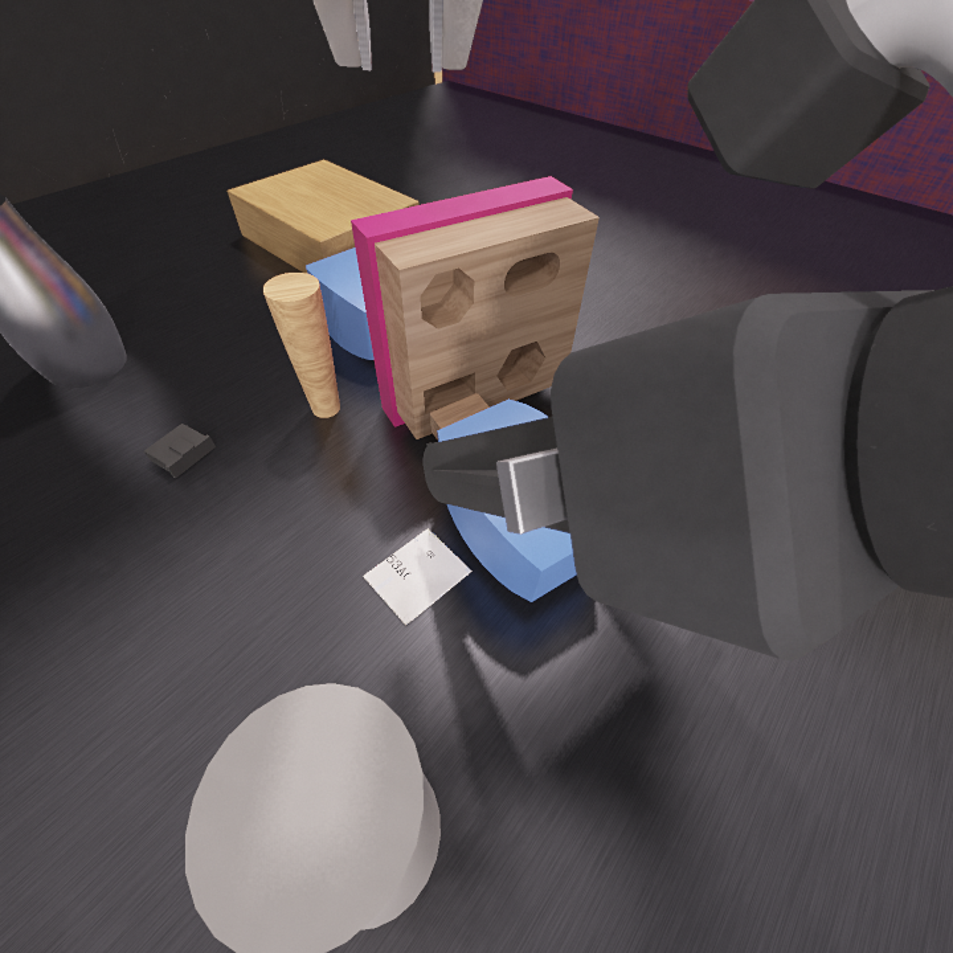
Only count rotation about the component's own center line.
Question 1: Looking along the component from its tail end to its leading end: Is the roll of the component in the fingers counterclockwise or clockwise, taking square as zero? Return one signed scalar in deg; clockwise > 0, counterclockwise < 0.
-16.1

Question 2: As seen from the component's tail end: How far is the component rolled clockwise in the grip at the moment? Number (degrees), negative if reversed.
-16.1

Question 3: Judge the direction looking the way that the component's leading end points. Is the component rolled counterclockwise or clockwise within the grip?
counterclockwise
